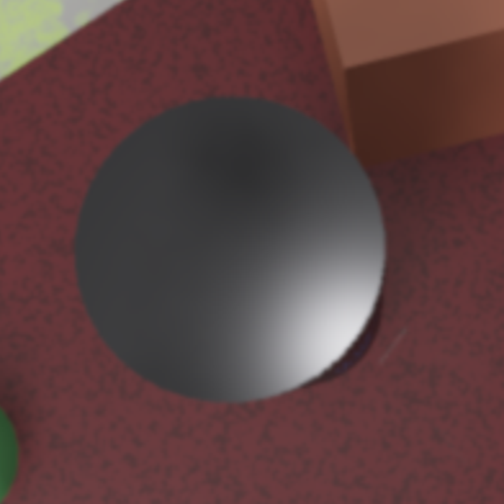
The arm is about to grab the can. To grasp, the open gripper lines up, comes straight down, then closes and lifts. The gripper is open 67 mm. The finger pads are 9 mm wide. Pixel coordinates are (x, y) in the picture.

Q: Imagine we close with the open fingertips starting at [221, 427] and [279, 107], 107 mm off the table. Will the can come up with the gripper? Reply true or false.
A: true
